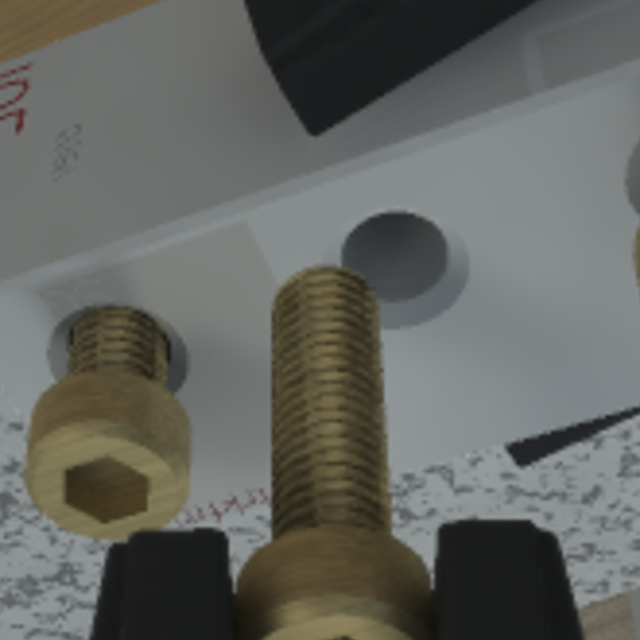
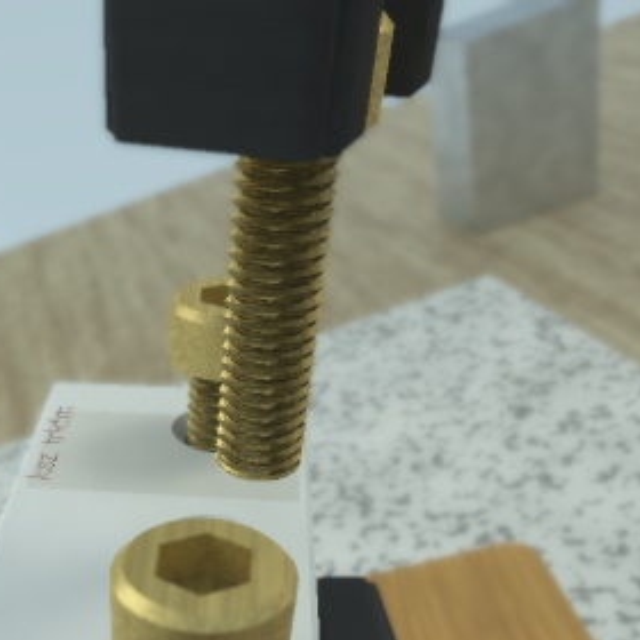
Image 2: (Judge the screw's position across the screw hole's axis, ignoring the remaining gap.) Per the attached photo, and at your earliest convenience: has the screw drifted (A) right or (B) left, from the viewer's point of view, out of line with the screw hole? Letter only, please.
A

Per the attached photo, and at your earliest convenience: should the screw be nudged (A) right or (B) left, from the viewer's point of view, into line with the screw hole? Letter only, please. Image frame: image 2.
B

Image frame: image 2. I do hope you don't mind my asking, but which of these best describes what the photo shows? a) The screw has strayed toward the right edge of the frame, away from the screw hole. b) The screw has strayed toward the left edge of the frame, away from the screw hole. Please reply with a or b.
a

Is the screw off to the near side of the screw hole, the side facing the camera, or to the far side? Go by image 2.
far
